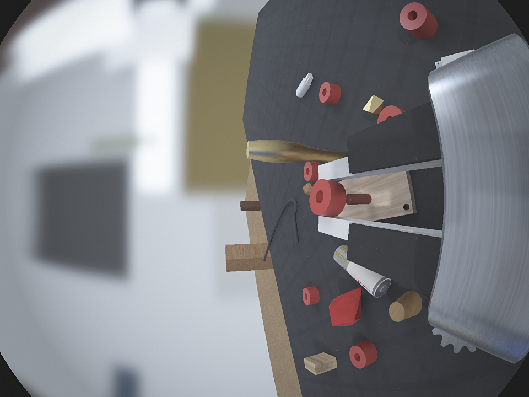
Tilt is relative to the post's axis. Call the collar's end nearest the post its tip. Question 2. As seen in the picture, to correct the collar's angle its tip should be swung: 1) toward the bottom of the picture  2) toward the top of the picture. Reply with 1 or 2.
2
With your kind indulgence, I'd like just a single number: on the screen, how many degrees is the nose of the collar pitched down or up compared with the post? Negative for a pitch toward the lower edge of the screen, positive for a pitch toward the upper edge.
-8°
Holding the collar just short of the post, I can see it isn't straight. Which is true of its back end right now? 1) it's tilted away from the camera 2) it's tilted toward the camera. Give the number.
2
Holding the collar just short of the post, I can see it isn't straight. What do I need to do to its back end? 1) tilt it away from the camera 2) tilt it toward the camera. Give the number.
1
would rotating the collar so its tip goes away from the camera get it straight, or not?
no
